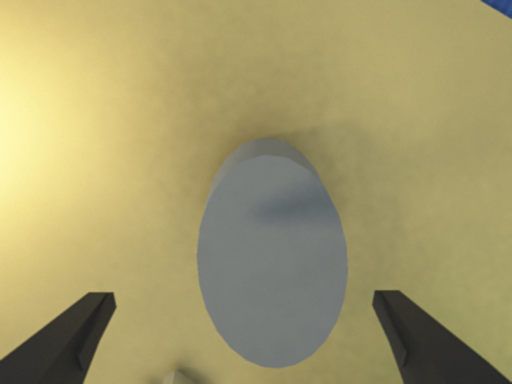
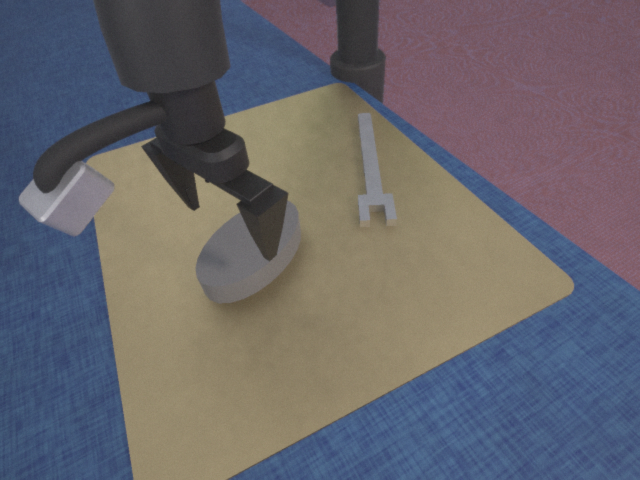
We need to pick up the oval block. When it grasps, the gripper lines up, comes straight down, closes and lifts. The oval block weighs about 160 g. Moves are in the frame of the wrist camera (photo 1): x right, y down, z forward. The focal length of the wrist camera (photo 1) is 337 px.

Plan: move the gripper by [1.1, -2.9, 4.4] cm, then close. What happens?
It's held firmly, and lifts cleanly.
